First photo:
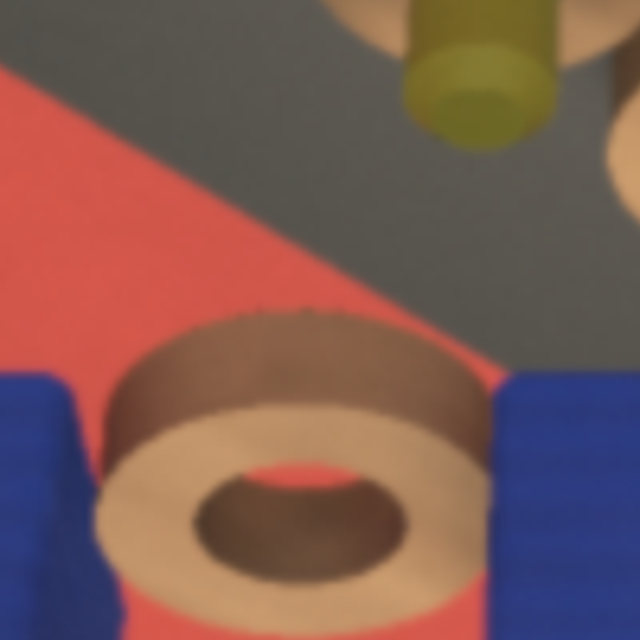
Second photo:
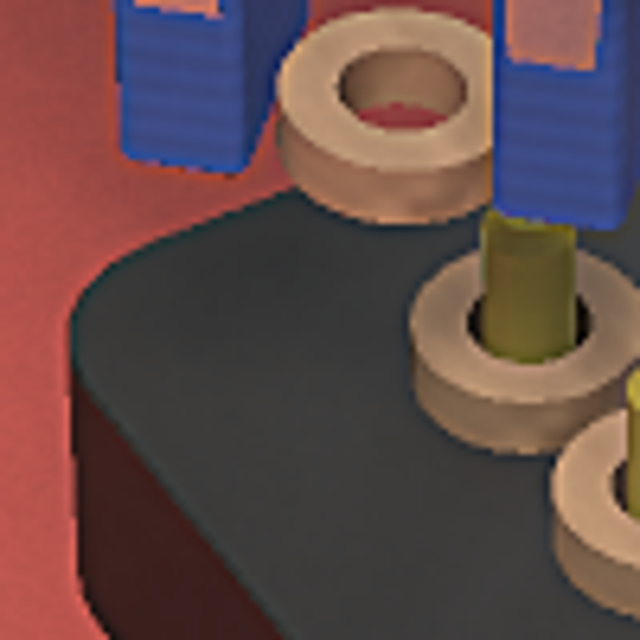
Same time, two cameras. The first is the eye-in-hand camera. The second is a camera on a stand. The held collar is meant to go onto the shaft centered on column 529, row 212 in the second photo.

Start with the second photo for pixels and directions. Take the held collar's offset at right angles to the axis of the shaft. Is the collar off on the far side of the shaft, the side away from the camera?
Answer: No

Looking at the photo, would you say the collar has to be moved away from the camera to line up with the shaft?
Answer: Yes

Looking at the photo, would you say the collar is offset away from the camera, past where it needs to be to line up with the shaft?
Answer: No

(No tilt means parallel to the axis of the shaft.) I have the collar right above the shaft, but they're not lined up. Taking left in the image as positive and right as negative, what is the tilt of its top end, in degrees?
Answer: -3°

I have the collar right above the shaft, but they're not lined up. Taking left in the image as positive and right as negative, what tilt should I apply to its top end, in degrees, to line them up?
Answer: 3°

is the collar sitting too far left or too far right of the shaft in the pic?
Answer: too far left

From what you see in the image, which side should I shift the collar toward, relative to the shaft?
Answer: The right
